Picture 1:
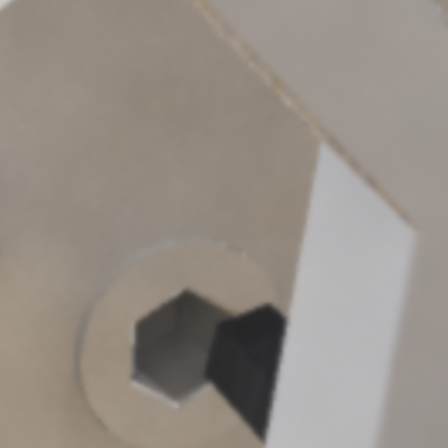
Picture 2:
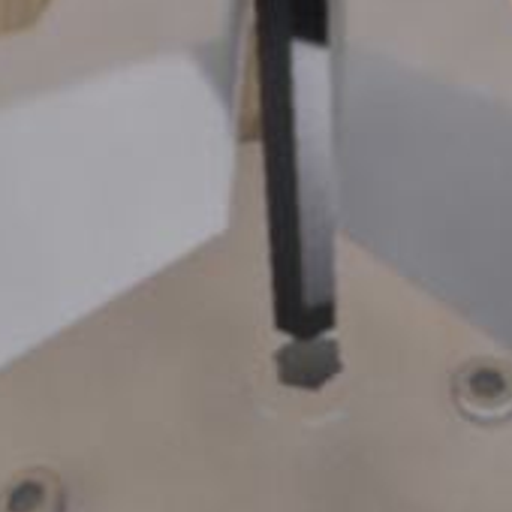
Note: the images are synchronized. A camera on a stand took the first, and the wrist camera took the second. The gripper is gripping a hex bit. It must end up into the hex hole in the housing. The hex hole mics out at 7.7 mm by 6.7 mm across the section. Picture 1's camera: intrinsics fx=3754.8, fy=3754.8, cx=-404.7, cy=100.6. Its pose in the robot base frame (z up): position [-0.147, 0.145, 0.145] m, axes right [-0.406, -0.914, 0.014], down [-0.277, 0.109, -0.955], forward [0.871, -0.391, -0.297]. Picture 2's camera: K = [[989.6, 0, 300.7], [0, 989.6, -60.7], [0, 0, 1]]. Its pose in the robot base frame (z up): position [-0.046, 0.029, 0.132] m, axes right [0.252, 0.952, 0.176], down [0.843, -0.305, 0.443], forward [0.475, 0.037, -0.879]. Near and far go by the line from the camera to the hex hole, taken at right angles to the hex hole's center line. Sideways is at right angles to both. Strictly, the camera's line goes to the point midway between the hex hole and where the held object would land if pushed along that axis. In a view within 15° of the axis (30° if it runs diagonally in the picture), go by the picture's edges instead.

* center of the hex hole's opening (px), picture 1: (183,347)
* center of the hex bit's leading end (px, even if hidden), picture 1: (252,352)
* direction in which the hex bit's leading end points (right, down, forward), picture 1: [-0.19, -0.32, 0.93]
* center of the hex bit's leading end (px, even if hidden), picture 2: (305,317)
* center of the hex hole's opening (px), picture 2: (308,358)
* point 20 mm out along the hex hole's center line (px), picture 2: (281,215)
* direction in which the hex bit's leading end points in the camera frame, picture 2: [0.04, 0.90, 0.43]
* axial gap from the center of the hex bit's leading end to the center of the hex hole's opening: 10 mm
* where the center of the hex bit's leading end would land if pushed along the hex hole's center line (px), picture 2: (318,386)
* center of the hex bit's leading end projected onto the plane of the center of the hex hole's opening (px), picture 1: (182,296)
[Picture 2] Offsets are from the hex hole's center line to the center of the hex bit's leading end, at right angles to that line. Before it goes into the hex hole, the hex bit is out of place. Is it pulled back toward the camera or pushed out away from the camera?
Pulled back
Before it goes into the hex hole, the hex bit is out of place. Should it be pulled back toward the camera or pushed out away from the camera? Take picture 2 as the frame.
Pushed out
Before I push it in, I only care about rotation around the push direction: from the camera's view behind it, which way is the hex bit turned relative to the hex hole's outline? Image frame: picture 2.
Clockwise
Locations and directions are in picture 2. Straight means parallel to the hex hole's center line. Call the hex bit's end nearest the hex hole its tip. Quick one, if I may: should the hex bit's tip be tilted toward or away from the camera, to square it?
Away
